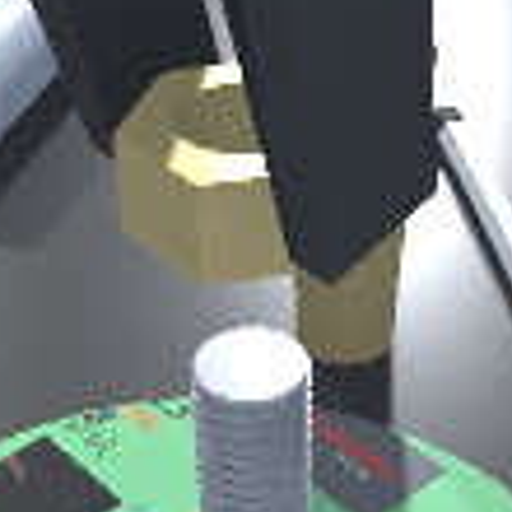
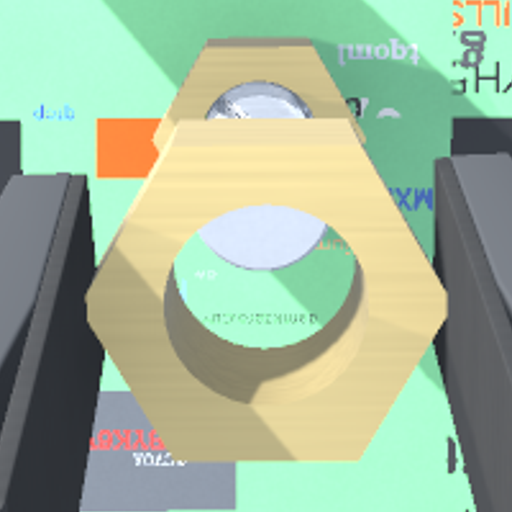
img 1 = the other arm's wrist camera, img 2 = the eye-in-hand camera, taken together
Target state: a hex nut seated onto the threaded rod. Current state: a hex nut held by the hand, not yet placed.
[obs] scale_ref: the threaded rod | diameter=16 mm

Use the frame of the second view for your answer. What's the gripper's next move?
It's lined up and straight, so push it straight on.
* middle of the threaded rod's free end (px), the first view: (250, 363)
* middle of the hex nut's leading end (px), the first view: (245, 215)
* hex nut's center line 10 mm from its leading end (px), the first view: (244, 143)
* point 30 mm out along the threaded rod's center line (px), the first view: (244, 164)
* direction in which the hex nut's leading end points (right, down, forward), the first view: [-0.04, 0.74, 0.67]
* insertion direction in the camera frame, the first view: [-0.04, 0.74, 0.67]
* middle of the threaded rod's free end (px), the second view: (262, 203)
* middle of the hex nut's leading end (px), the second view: (264, 260)
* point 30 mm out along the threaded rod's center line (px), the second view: (265, 282)
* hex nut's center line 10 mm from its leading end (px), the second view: (265, 292)
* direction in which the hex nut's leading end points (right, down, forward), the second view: [-0.01, -0.12, 0.99]
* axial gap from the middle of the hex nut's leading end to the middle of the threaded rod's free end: 22.8 mm
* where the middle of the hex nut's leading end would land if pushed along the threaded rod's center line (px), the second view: (262, 203)
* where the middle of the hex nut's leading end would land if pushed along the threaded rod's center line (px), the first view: (250, 363)
